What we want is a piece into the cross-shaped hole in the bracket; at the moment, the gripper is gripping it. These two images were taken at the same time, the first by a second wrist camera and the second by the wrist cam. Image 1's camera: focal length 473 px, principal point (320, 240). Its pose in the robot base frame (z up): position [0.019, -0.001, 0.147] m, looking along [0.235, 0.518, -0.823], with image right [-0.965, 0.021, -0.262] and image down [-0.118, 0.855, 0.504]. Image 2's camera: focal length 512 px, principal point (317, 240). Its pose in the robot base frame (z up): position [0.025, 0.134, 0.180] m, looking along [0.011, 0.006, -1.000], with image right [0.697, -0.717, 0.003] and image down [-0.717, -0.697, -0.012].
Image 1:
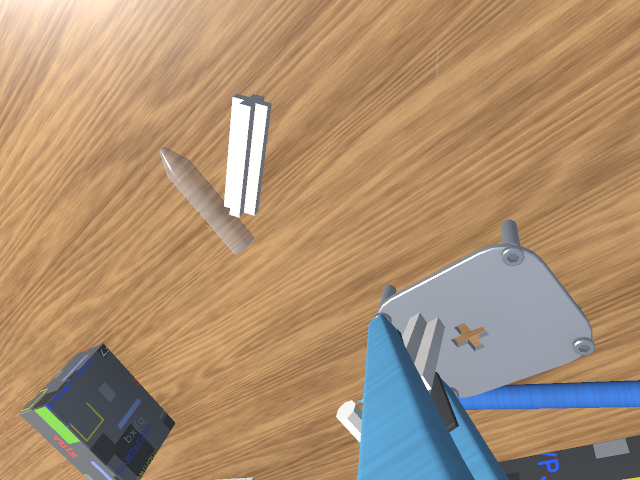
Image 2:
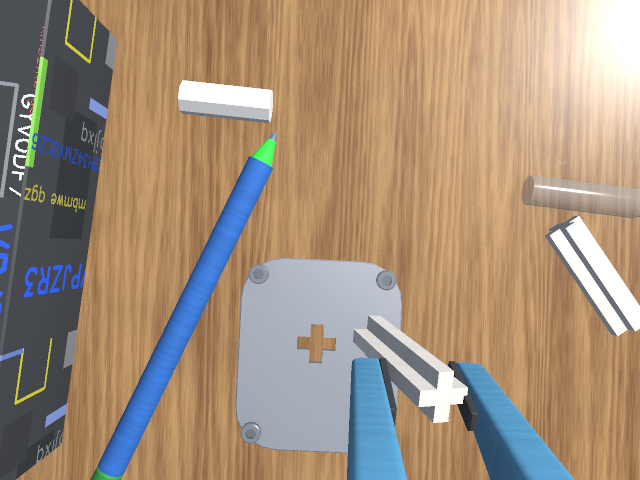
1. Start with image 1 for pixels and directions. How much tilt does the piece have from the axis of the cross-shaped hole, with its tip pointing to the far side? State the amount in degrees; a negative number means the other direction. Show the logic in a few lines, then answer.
Tip at (425, 330)
20 mm back along its center line: (417, 356)
If it were straight, that would be at (420, 376)
The difference has a component of 16.9 px to the near side
At about 2.56 px/mm, that's 16.9 / 2.56 = 6.6 mm
Its tail end leans asin(6.6 / 20) = 19° that way, so its tip points to the far side
Answer: 19
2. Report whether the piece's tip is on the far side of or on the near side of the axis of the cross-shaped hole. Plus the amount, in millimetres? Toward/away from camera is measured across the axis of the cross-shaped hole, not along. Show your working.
Tip at (425, 330), cross-shaped hole at (469, 337)
Gap along the axis ≈ 10.2 mm
Pushed straight in, it lands at (427, 310)
Its miss has a component of 22.2 px to the near side
Scale that way ≈ 2.28 px/mm
Offset = 22.2 / 2.28 = 9.7 mm
Answer: Near side, 9.7 mm
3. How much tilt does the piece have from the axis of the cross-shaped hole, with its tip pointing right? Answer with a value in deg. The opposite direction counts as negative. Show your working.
Tip at (425, 330)
20 mm back along its center line: (417, 356)
If it were straight, that would be at (420, 376)
The difference has a component of 3.4 px left
At about 3.61 px/mm, that's 3.4 / 3.61 = 0.9 mm
Its tail end leans asin(0.9 / 20) = 3° that way, so its tip points right
Answer: 3
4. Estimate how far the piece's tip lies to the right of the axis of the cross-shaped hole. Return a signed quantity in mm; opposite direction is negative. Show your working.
Tip at (425, 330), cross-shaped hole at (469, 337)
Gap along the axis ≈ 10.2 mm
Pushed straight in, it lands at (427, 310)
Its miss has a component of 43.2 px left
Scale that way ≈ 3.06 px/mm
Offset = 43.2 / 3.06 = 14.1 mm
Answer: -14.1
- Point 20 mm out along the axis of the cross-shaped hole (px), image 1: (469, 381)
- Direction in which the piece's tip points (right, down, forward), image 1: [0.32, -0.19, 0.93]
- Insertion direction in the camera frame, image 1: [0.26, -0.50, 0.82]
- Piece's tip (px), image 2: (372, 334)
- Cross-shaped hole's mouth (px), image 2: (316, 343)
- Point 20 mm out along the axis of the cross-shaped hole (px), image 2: (316, 357)
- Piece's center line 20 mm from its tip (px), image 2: (402, 360)
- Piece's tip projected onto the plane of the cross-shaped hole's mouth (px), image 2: (368, 329)
